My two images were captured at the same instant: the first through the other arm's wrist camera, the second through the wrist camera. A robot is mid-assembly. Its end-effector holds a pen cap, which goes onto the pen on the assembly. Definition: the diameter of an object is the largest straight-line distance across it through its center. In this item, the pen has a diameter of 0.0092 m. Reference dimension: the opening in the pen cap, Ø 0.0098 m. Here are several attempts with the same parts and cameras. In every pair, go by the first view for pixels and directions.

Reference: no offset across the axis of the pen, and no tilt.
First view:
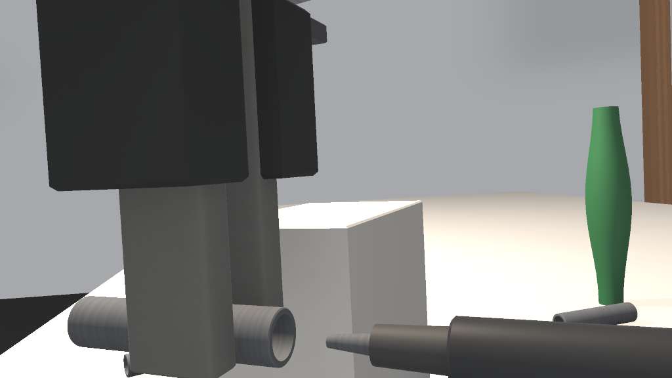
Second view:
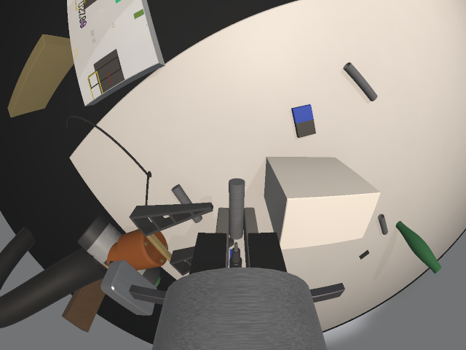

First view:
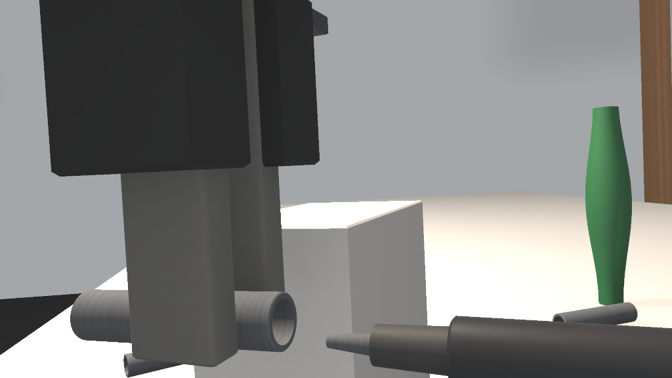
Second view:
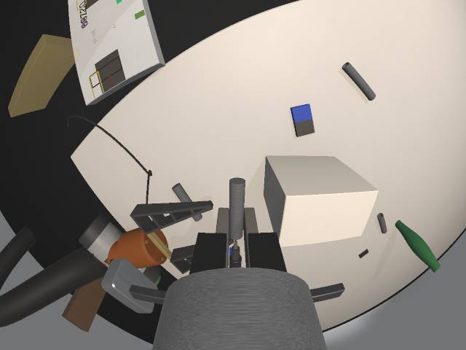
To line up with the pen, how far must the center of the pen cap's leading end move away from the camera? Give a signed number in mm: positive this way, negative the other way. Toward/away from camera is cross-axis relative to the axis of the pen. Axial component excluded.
+1.0
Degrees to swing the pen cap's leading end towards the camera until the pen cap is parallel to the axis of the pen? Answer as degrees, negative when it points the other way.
-1
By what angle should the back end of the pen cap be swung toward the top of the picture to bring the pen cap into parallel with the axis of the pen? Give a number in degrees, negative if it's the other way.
+2
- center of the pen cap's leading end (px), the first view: (283, 321)
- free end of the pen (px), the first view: (328, 341)

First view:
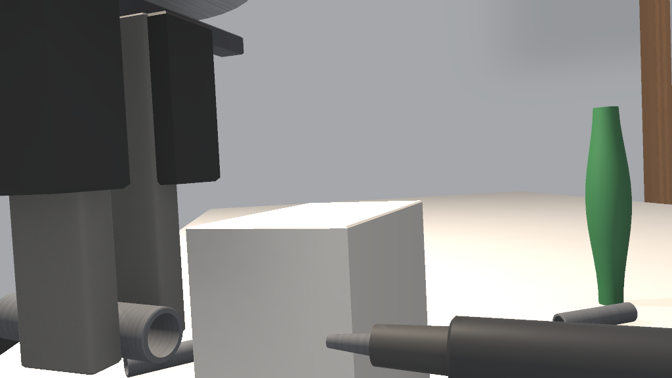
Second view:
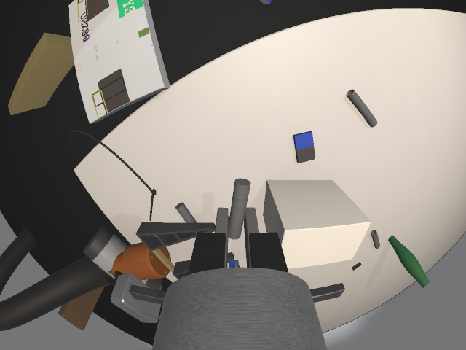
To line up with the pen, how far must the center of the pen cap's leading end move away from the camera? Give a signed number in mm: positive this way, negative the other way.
+3.8
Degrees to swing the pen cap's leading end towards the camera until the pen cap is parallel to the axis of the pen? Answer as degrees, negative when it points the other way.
-5
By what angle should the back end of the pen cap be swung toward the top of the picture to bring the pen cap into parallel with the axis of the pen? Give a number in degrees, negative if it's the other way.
-2
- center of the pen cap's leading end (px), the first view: (164, 335)
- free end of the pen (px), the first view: (328, 341)

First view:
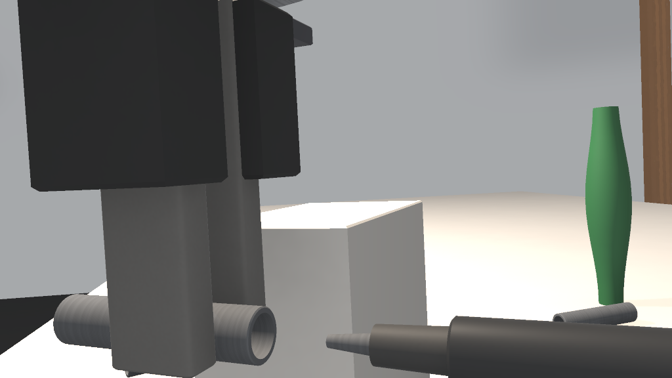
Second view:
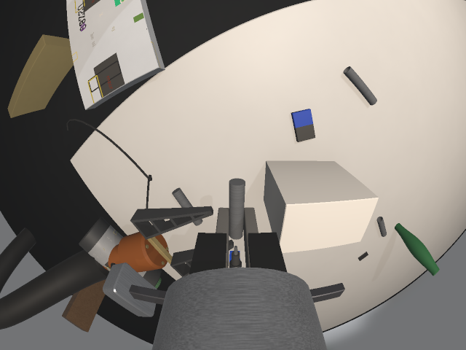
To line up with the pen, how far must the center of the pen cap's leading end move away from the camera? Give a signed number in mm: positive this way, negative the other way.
0.0
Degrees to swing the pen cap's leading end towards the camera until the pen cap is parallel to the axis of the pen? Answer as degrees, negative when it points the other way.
0
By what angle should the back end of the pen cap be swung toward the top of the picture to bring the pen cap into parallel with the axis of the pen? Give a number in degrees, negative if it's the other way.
0
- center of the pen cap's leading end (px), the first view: (263, 335)
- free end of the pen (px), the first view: (328, 341)
